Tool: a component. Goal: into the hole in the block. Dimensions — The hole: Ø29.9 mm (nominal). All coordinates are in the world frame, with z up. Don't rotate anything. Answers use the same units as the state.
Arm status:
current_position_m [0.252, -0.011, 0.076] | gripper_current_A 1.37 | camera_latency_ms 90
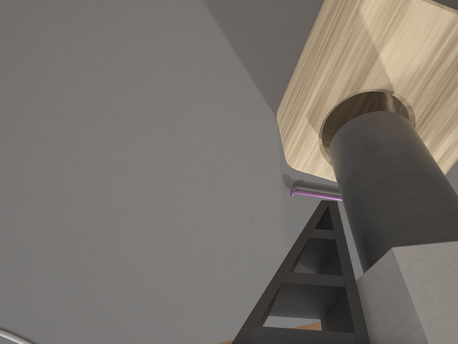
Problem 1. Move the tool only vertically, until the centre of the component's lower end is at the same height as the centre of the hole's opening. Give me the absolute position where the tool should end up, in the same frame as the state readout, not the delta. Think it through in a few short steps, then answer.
Now at [0.252, -0.011, 0.076]
Move by [0.000, 0.000, -0.004]
x: 0.252 + 0.000 = 0.252
y: -0.011 + 0.000 = -0.011
z: 0.076 - 0.004 = 0.072
Answer: [0.252, -0.011, 0.072]
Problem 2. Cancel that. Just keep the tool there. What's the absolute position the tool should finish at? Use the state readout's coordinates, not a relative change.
[0.252, -0.011, 0.076]
